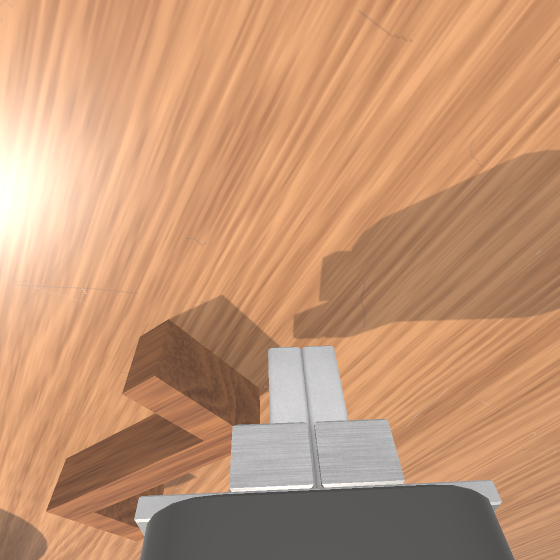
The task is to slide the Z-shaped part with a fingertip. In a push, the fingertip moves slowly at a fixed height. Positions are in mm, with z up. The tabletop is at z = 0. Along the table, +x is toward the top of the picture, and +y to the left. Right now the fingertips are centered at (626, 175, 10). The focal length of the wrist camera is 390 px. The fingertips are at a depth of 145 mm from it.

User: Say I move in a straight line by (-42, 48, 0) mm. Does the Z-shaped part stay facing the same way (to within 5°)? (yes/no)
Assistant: yes

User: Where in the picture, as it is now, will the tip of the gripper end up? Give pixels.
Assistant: (186, 422)

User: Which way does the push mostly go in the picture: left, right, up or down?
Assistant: left

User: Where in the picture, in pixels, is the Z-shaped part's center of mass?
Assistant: (149, 452)

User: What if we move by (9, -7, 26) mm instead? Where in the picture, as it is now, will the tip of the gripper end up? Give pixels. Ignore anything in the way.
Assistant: (332, 401)
